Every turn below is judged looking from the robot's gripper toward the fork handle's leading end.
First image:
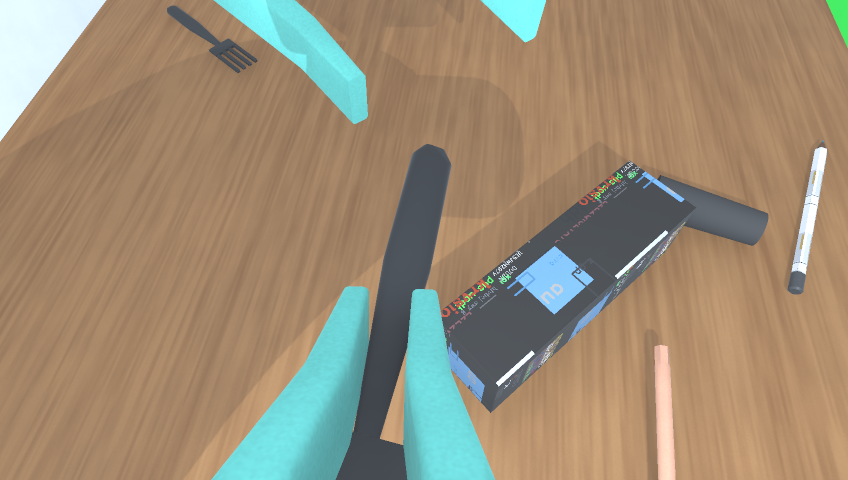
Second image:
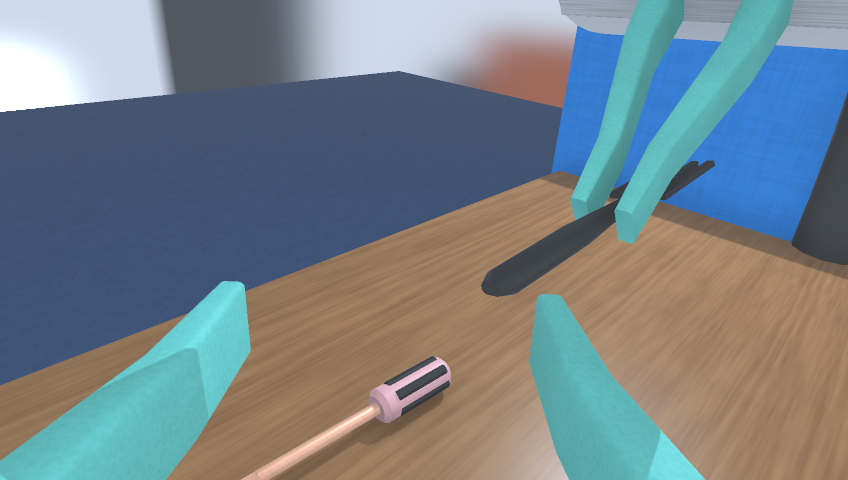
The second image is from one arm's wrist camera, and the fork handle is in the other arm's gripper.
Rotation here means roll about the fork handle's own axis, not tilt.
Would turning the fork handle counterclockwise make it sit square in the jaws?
yes
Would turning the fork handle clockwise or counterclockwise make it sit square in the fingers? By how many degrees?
16 degrees counterclockwise
